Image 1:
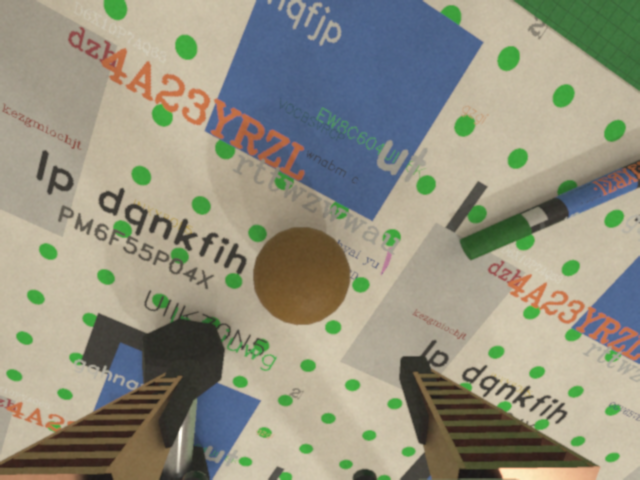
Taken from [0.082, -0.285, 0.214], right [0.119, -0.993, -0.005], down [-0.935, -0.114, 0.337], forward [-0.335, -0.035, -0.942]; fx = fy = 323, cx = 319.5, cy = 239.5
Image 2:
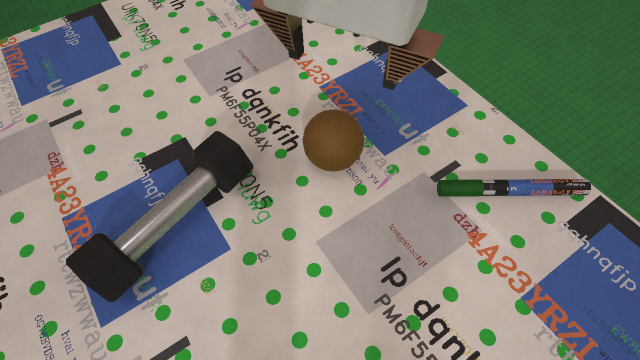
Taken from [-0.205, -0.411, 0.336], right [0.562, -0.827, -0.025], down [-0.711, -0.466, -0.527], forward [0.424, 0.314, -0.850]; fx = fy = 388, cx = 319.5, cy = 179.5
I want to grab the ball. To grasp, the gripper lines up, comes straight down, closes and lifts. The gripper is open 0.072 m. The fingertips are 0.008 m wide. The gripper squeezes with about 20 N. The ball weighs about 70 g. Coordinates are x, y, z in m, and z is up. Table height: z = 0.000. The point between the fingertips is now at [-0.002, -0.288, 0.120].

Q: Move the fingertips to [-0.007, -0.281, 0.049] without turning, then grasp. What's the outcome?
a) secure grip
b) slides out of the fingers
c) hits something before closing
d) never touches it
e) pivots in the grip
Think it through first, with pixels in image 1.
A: Open fingertips: [232, 289] and [358, 286]
Their height above the table: 0.049 m
Way in: clear.
The fingers overlap it by 0.012 m from their tips.
They meet a corner or a slope.
That's too steep for friction to hold.
Answer: b
